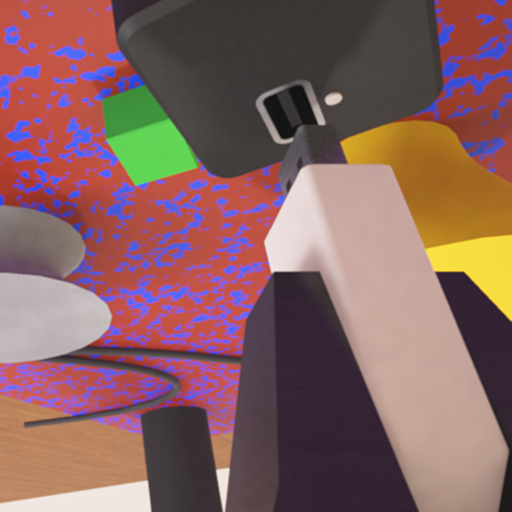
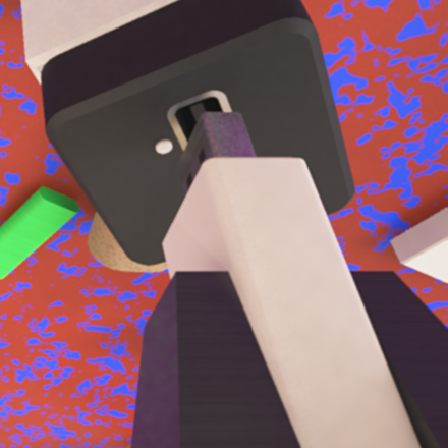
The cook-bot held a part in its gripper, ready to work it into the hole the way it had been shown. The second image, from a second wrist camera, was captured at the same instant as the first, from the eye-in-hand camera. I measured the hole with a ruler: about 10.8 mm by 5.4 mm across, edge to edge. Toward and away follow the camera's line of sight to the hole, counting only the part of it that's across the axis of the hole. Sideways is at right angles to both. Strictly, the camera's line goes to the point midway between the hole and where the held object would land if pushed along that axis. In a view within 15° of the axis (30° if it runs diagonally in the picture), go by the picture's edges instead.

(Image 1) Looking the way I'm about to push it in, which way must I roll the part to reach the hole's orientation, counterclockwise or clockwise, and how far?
Counterclockwise, 32.6°.
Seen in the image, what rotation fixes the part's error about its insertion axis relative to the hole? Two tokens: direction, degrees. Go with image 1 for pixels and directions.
anticlockwise 32.6
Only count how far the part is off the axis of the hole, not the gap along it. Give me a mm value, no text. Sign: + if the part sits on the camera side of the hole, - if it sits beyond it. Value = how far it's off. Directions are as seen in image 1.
-3
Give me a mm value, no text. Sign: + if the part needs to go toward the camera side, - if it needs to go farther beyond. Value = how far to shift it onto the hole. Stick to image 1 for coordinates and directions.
3
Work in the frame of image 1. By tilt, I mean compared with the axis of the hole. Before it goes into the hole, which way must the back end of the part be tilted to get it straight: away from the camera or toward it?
The back end must be tilted 4.9° away from the camera.
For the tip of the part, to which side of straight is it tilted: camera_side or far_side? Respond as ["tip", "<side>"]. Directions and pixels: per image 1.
["tip", "far_side"]
